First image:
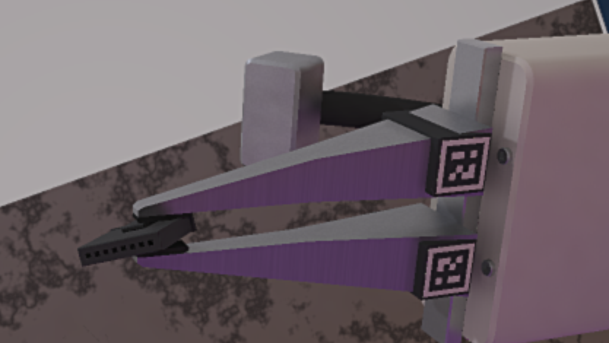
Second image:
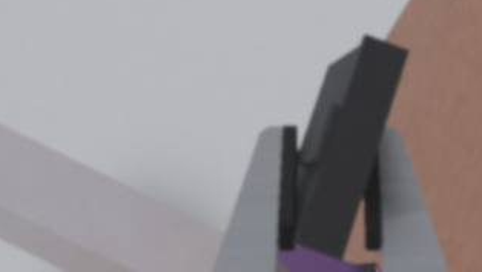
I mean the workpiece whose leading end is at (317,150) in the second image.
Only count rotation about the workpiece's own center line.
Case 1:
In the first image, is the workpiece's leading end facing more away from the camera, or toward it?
Toward
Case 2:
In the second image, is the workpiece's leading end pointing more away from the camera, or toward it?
Away
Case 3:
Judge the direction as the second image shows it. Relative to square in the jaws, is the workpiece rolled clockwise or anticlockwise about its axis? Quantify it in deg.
Clockwise, 19 deg
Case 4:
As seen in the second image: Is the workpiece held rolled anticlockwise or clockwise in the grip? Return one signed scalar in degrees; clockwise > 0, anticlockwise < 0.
+19
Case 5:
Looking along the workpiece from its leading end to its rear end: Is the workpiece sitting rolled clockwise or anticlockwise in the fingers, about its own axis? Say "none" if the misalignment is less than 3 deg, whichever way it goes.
Anticlockwise
